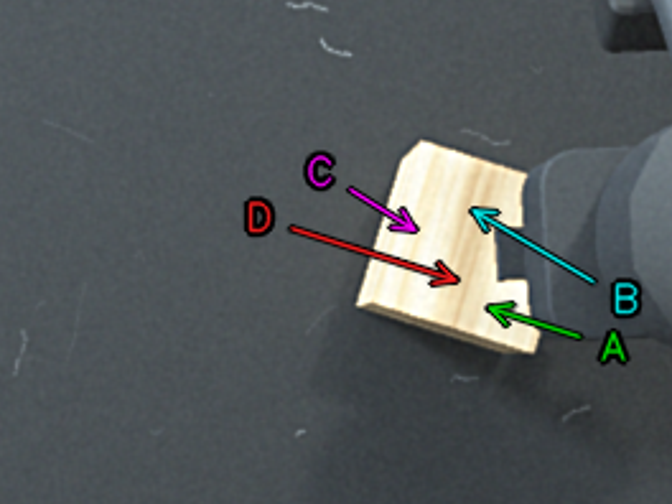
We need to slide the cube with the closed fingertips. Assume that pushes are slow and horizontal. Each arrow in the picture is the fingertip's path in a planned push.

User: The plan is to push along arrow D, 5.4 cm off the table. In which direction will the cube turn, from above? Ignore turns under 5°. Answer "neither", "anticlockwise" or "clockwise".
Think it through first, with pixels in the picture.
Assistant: The push goes from [291, 228] to [455, 279].
In the picture, it goes mostly right.
The center of mass is at [464, 251]. Projected to the push's height, it's at [473, 248].
The push's line passes below the center of mass.
Pushing right, below the center of mass, turns it counterclockwise.
Answer: anticlockwise
